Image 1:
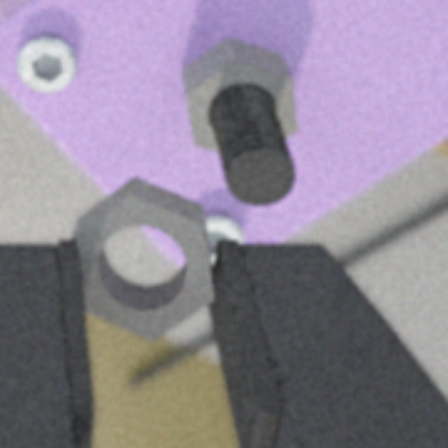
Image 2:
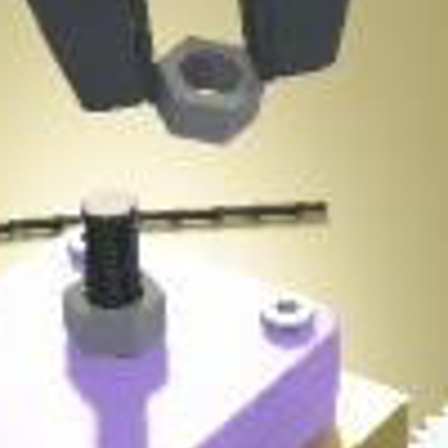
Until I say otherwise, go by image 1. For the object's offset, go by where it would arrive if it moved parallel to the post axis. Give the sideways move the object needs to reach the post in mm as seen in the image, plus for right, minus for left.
+10 mm
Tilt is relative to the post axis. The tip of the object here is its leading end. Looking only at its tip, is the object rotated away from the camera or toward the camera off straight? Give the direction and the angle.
Away from the camera, 18°
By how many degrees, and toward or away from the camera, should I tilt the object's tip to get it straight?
18 degrees, toward the camera.
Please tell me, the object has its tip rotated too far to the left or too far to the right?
Too far to the right.
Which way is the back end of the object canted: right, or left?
It's canted left.
